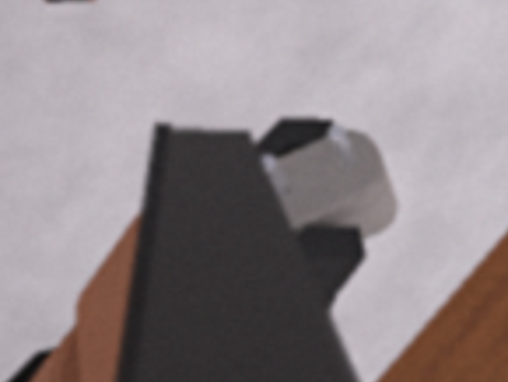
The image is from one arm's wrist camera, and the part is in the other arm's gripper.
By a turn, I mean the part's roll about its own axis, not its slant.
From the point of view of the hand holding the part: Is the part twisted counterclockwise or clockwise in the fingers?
clockwise
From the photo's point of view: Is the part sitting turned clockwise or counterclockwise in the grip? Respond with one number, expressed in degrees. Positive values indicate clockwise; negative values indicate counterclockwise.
-10
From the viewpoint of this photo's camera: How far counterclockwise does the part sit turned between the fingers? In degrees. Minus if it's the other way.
10
